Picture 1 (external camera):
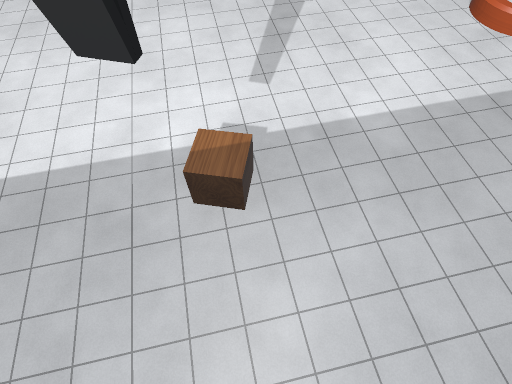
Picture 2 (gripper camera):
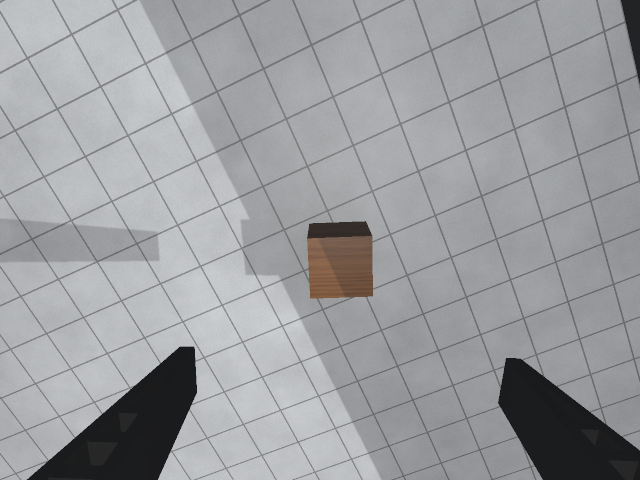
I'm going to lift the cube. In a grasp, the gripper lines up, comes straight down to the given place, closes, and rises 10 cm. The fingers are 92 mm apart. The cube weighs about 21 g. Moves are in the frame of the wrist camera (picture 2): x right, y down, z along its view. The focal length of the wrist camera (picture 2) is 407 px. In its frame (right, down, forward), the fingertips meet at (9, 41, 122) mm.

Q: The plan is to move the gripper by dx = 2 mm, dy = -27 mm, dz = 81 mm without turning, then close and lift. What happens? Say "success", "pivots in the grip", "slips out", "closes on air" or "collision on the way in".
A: closes on air

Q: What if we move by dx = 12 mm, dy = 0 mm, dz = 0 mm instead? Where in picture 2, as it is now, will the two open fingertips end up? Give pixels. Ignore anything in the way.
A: (236, 371) and (542, 381)

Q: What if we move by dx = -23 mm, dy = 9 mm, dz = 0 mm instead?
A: (120, 398) and (426, 409)
